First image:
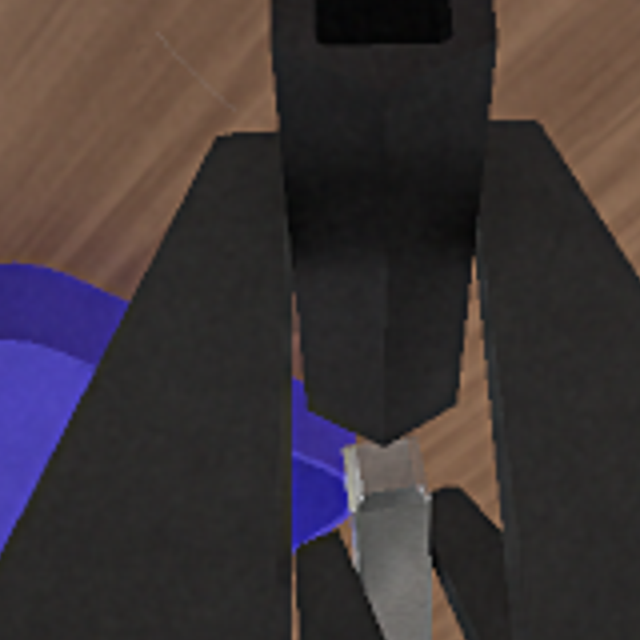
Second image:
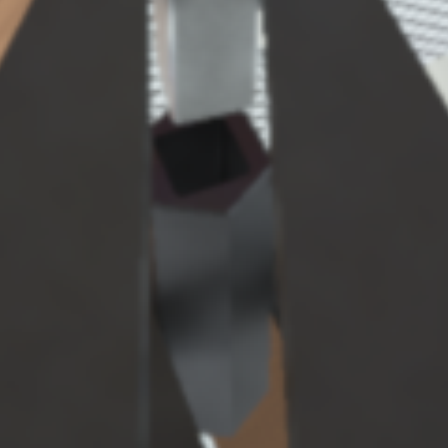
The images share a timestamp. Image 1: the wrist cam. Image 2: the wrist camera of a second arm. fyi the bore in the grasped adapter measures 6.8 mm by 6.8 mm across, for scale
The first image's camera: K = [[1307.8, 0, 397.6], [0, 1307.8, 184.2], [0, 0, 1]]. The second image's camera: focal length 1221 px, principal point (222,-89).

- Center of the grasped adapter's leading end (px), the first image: (380,370)
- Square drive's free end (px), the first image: (385,466)
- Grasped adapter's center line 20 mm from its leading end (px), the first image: (381,221)
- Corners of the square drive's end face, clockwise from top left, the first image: (348,444), (411,434), (423,489), (358,500)
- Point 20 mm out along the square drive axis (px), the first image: (376,320)
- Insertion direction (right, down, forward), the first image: [0.02, 0.67, 0.74]
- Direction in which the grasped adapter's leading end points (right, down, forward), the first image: [-0.01, 0.58, 0.81]
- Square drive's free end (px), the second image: (205,86)
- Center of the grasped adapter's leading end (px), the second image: (200,155)
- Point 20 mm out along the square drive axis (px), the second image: (206,208)
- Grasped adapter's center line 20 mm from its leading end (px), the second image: (205,281)
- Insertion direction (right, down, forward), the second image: [0.01, -0.65, -0.76]
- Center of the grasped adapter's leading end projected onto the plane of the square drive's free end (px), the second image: (199,76)
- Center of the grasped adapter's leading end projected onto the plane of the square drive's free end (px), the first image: (385,455)
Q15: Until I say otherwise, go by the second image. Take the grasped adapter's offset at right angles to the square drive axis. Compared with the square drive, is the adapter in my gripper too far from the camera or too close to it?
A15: It's too far from the camera.
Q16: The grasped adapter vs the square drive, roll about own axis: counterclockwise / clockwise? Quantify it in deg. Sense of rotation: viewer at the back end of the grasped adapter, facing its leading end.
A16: 7 degrees clockwise
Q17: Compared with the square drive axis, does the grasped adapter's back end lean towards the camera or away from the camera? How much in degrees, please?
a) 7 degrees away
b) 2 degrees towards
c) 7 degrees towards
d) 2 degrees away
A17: c
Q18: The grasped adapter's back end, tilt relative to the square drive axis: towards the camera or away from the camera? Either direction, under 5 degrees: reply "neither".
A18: Towards
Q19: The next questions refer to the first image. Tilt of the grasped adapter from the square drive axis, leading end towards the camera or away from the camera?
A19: Away
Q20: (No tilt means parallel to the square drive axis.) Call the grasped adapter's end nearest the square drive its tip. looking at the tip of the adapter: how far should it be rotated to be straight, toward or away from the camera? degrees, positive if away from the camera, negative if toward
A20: -7°
